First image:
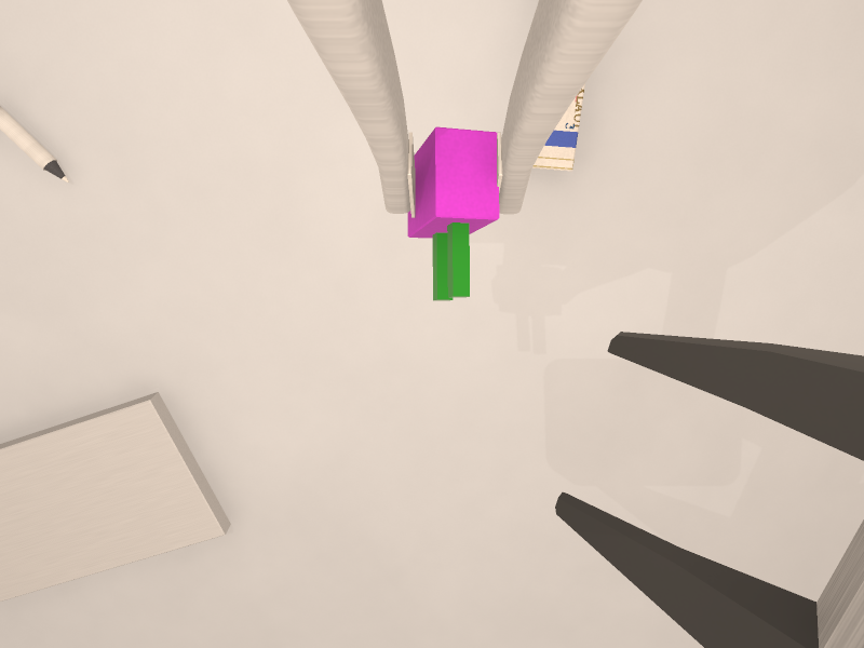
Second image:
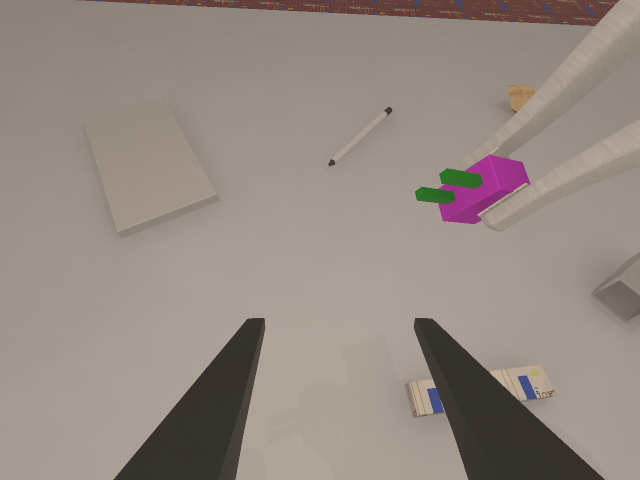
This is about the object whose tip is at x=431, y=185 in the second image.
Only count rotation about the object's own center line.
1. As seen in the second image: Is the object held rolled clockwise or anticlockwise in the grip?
clockwise
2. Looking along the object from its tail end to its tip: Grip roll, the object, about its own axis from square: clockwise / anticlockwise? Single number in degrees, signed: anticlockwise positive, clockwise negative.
16
